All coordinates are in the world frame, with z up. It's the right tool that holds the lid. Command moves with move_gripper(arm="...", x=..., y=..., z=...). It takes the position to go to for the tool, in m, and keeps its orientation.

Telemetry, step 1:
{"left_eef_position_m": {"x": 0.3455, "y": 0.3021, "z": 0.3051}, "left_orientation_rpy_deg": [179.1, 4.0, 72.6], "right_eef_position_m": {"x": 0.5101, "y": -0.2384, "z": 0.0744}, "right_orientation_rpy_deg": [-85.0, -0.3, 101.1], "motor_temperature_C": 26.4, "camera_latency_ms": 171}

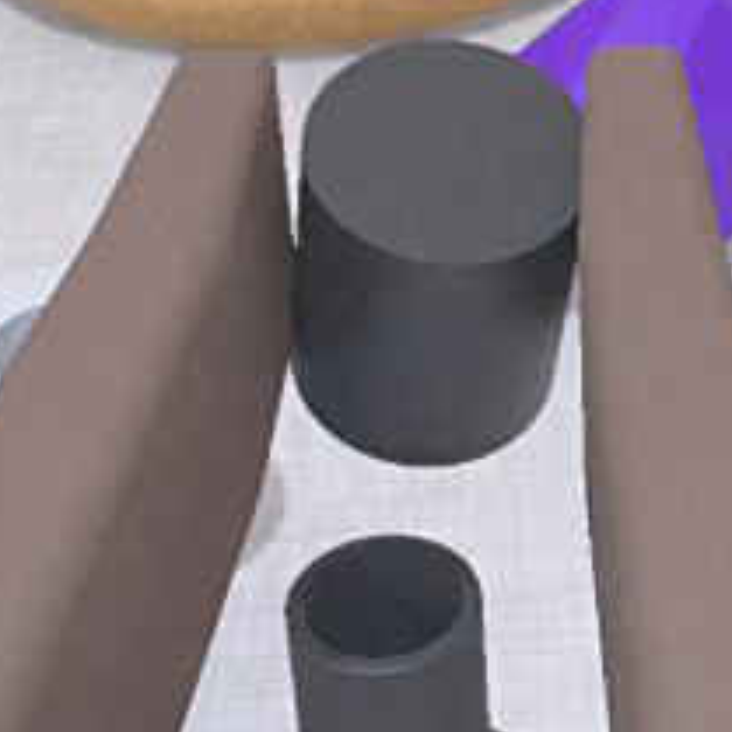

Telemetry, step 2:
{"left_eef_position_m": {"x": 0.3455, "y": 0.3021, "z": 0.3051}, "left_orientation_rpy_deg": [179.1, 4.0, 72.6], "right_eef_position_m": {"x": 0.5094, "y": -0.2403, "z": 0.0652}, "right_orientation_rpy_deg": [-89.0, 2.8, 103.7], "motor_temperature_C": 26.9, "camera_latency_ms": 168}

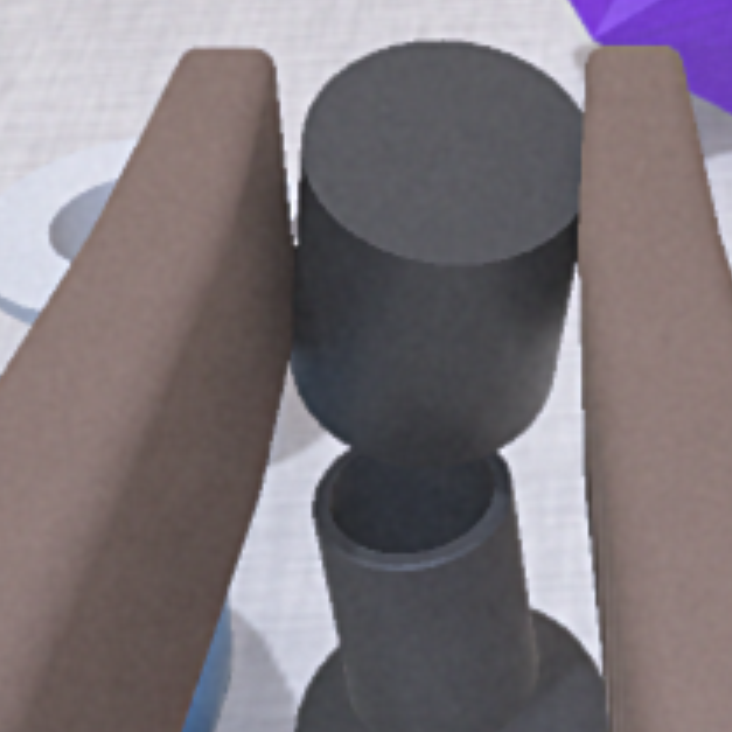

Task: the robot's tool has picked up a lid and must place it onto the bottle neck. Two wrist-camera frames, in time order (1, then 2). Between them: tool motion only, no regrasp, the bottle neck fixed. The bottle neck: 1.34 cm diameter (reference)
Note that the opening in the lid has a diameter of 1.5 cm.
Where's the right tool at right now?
{"x": 0.5094, "y": -0.2403, "z": 0.0652}
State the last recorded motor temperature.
26.9 C
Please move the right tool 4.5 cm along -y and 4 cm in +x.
move_gripper(arm="right", x=0.5494, y=-0.2853, z=0.0652)
